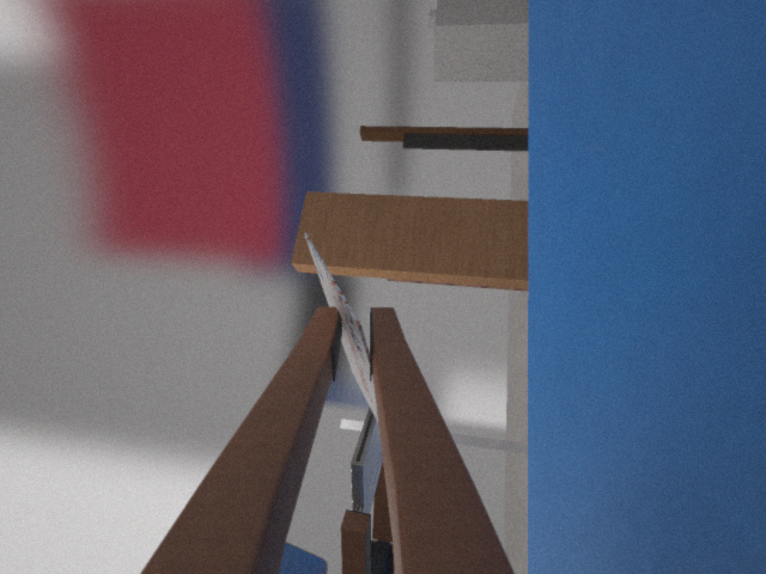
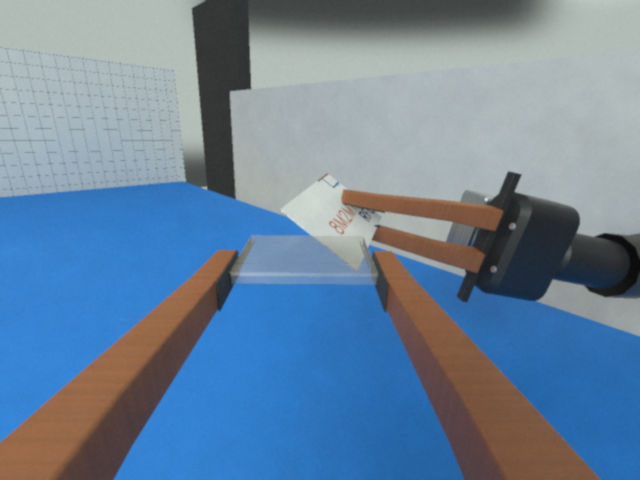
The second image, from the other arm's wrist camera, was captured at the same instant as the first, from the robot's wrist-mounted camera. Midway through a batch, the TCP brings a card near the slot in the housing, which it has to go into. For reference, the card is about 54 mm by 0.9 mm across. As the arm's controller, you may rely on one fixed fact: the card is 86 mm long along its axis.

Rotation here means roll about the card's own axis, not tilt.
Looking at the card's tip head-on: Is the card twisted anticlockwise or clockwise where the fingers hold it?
clockwise

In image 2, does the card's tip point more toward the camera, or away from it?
toward

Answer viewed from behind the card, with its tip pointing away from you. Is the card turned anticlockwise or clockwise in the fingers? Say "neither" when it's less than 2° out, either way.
anticlockwise
